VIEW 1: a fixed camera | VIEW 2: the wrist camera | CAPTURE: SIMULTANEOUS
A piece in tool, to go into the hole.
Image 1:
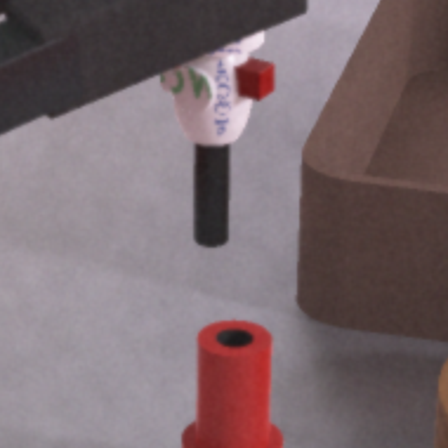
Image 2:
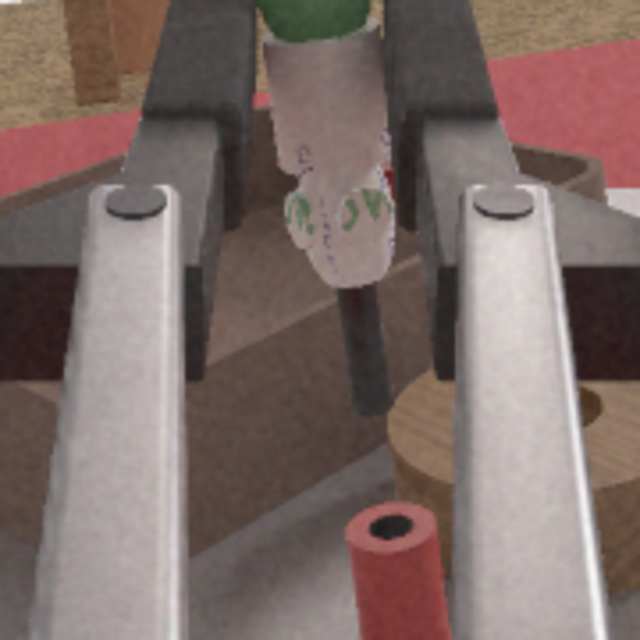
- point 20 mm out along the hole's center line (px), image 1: [237, 204]
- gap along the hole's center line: 16 mm
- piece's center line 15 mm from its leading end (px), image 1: [212, 134]
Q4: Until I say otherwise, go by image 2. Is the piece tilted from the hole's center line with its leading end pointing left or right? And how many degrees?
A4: 0.6 degrees right
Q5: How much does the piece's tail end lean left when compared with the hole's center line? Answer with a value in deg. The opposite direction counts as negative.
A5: 0.6
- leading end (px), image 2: [373, 407]
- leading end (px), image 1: [211, 239]
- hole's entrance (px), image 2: [391, 526]
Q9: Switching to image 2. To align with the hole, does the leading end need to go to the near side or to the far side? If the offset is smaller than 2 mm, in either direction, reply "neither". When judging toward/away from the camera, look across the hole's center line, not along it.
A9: far side
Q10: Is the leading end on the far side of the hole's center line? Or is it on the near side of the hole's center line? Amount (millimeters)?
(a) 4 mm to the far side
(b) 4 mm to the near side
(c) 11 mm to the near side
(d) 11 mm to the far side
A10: b
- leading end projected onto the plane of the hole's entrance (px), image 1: [209, 345]
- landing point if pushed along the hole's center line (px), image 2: [391, 546]
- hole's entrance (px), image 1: [234, 338]
